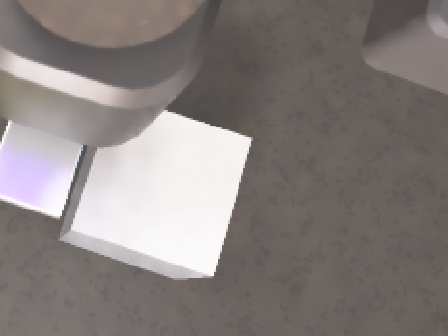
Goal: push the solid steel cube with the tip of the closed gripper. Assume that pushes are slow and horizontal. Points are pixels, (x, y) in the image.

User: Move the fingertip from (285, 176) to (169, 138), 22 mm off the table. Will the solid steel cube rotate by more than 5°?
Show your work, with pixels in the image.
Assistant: In the image, it goes mostly left.
The center of mass is at (146, 193).
The push's line passes above the center of mass.
Pushing left, above the center of mass, turns it counterclockwise.
Answer: Yes
